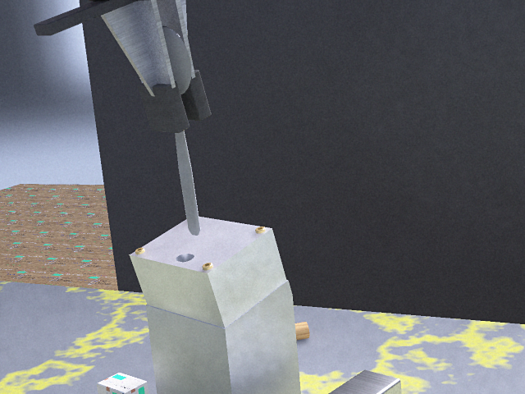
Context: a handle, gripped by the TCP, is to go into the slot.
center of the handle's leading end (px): (195,234)
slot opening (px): (184,257)
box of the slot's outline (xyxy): [175, 253, 194, 262]
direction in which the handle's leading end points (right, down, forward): [0.08, 0.84, 0.54]
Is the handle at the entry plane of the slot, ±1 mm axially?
no
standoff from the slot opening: 15.6 mm
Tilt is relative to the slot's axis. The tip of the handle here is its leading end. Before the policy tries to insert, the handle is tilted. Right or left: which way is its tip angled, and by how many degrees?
Left, 7 degrees
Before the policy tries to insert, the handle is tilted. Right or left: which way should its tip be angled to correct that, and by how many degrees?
Right, 7 degrees
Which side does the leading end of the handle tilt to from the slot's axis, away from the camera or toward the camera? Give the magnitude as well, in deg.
away, 13°
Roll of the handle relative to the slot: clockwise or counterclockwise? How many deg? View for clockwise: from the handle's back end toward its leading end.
Can't tell exactly from this view: somewhere between 14° counterclockwise and 50° counterclockwise. I'd look again from closer, or from another side.
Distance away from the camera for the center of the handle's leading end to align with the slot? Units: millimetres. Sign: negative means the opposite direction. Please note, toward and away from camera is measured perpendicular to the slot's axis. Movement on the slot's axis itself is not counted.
5.1
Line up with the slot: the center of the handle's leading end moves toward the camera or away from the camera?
away
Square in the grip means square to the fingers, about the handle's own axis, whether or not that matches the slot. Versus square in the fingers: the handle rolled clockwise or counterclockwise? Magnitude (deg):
Hard to tell from this view: somewhere between 12° counterclockwise and 48° counterclockwise. A closer look or another angle would help.
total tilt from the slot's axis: 15°
